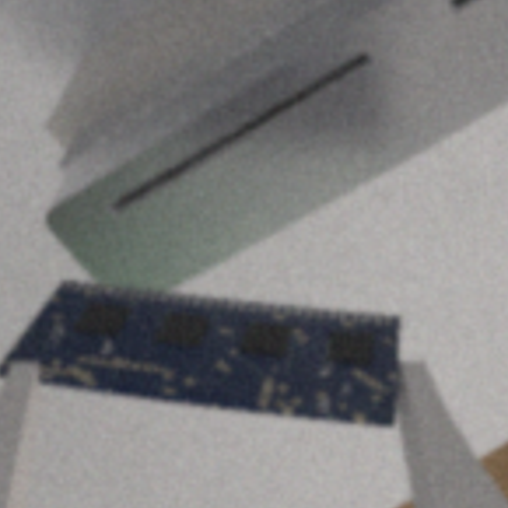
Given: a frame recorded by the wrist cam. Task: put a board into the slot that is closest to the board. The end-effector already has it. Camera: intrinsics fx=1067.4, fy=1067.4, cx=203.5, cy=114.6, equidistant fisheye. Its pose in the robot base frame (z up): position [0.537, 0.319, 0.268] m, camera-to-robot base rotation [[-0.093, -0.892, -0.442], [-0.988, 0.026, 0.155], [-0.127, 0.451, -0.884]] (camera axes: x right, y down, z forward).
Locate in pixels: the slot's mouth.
(233, 138)
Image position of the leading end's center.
(228, 302)
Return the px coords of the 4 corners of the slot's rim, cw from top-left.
(111, 205), (361, 55), (367, 63), (117, 212)
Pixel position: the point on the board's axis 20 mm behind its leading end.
(207, 354)
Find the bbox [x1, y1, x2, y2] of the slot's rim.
[111, 55, 367, 212]
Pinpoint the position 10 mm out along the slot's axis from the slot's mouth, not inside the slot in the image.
(227, 163)
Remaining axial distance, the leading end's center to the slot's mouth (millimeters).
29.7 mm
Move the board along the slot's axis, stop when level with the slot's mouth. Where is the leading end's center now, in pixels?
(244, 214)
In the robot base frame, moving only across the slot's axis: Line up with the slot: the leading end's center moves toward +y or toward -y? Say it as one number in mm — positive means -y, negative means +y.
-0.8
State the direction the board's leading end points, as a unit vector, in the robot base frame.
[-0.20, -0.05, -0.98]
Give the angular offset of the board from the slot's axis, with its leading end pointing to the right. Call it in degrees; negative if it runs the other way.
5
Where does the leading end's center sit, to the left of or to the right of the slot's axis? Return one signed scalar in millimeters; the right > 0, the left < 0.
5.0
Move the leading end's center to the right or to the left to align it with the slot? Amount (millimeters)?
5.0 mm left
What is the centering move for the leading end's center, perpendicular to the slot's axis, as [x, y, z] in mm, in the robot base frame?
[17.5, 0.8, 0.0]
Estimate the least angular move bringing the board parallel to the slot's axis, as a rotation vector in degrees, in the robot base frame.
[3, -11, 0]
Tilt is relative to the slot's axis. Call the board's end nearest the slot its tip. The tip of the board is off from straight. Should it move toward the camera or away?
toward
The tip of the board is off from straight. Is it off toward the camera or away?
away
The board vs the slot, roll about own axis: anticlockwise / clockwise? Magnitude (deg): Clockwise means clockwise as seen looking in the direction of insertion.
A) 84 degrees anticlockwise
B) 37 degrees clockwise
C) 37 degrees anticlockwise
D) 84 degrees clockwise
B
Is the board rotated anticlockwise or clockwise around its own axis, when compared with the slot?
Clockwise
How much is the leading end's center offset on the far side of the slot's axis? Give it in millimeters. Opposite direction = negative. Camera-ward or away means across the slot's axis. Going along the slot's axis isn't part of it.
16.8
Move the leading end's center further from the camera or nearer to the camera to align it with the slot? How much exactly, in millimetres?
16.8 mm nearer
